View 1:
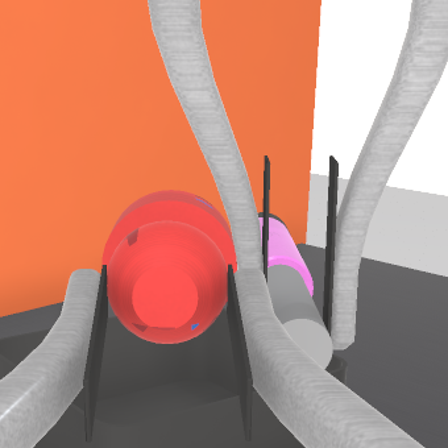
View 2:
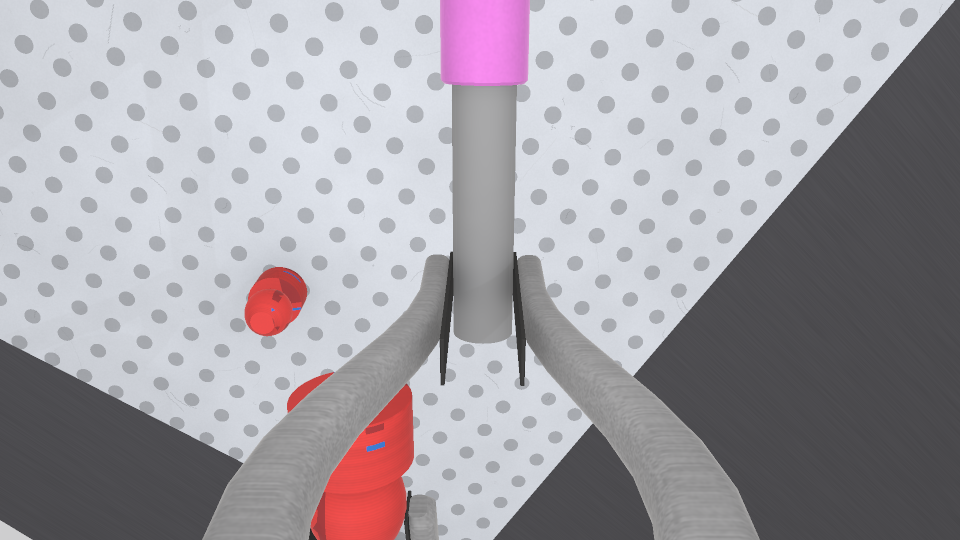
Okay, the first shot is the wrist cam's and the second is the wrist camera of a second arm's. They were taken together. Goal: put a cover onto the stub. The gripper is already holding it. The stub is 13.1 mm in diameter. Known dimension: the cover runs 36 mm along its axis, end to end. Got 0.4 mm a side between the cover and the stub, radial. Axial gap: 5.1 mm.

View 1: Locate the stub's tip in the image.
x=300, y=349

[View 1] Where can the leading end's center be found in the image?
x=171, y=252

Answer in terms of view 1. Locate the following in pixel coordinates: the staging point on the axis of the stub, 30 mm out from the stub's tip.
x=317, y=399

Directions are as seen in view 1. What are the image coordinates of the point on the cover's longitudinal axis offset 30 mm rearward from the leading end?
x=166, y=288

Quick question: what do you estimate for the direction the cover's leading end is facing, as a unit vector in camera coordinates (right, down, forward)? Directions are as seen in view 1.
[0.03, -0.23, 0.97]

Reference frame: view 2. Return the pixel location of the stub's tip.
x=482, y=331

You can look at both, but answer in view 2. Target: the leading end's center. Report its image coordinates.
x=350, y=396

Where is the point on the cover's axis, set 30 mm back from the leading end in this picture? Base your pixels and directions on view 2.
x=358, y=521

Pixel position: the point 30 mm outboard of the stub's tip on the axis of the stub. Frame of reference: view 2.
x=482, y=448

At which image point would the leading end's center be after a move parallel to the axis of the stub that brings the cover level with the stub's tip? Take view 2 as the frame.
x=348, y=373

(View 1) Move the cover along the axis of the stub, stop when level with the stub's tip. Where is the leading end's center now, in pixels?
x=172, y=247

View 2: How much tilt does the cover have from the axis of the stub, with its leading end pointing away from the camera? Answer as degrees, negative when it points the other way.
-1

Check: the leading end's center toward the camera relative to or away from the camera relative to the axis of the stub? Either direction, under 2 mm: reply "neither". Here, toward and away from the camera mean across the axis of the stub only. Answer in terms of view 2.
Toward
